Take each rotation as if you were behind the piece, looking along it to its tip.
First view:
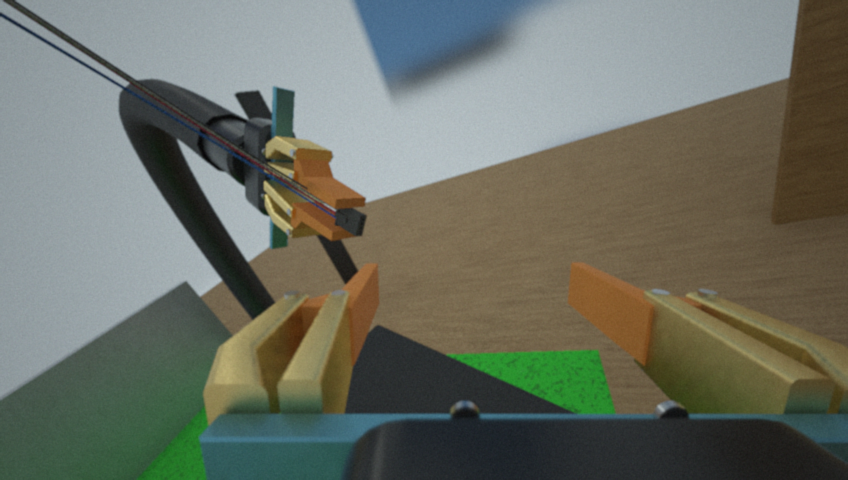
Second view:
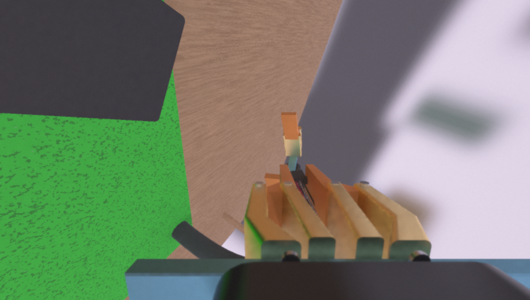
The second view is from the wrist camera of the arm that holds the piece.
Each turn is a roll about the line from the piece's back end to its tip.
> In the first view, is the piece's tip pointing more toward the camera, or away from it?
Toward
